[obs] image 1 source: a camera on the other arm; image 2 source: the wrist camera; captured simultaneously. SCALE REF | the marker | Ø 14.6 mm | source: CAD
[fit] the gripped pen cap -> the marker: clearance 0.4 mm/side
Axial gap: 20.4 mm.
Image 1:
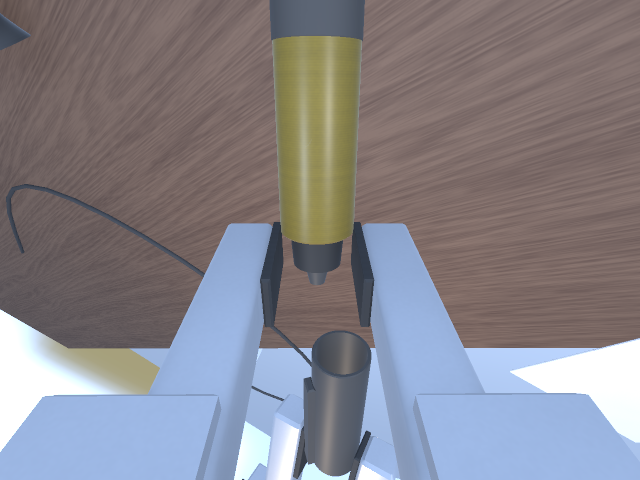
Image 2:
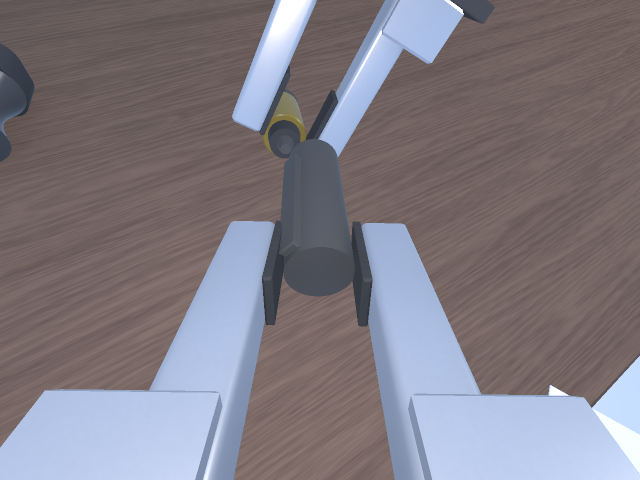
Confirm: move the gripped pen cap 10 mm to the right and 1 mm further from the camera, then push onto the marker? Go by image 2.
No. That move goes the wrong way. Swing the gripped pen cap's back end 6 degrees to the right and 7 degrees nearer to the camera, pivoting on its leading end. Shift the gripped pen cap 10 mm to the left and 1 mm further from the camera. Then push it straight on.
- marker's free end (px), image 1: [317, 281]
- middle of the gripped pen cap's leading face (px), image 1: [341, 352]
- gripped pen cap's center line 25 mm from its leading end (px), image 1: [338, 402]
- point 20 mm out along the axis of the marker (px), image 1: [317, 337]
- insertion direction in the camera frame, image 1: [0.00, -0.92, -0.40]
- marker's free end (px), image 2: [285, 149]
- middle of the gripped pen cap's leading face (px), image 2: [313, 161]
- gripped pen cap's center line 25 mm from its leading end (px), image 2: [315, 201]
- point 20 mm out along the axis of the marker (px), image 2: [288, 168]
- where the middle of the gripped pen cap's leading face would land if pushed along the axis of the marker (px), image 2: [308, 142]
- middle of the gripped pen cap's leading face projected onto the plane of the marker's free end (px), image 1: [343, 293]
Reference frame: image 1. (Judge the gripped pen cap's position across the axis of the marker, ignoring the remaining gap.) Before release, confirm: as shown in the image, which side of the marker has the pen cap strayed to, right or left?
Right
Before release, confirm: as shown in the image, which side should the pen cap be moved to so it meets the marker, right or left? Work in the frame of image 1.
Left
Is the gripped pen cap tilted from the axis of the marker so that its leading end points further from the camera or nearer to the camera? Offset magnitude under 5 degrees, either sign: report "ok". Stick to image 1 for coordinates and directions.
nearer
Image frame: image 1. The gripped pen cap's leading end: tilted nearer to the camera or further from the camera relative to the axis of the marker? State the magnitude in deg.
nearer, 8 degrees
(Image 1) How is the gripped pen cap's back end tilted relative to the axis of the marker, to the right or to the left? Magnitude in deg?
left, 1 degree
